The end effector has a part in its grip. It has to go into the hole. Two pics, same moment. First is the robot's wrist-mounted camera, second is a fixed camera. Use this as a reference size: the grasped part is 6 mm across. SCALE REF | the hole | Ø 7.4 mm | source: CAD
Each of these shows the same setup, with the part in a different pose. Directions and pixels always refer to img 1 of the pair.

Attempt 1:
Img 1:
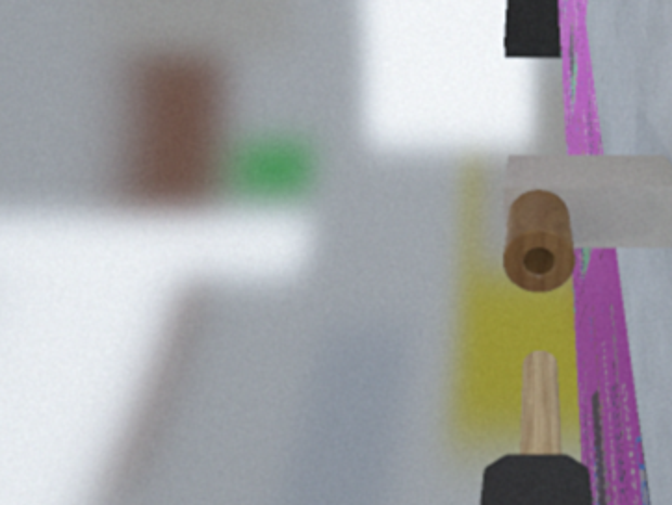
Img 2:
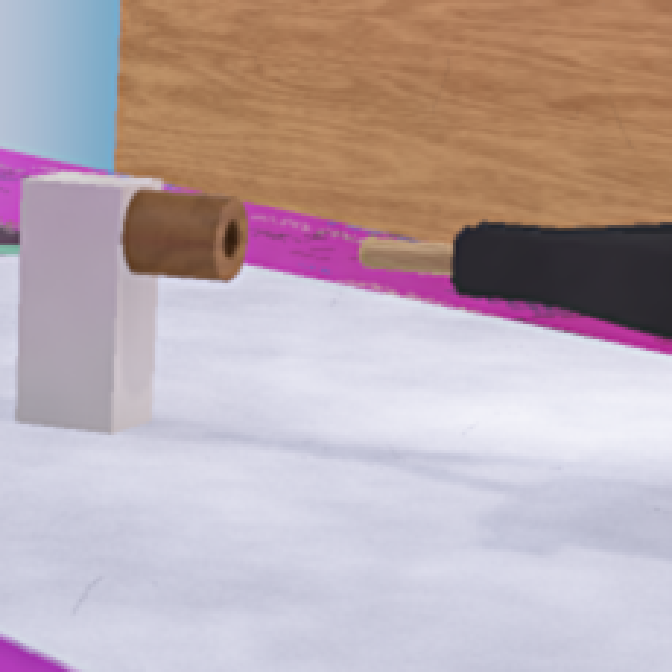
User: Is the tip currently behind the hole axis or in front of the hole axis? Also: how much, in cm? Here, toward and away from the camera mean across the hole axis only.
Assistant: 0.00 cm
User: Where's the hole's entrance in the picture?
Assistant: (539, 262)

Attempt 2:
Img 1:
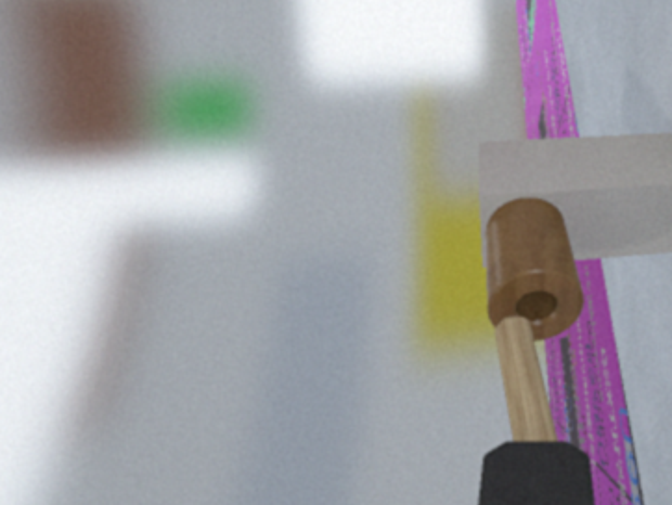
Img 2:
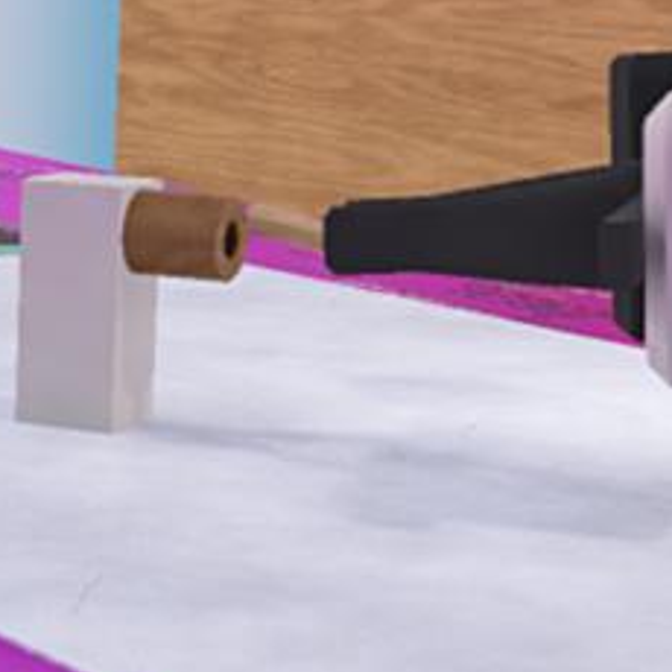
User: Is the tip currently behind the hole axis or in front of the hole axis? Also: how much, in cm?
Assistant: in front, 0.13 cm
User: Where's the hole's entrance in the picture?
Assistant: (536, 308)
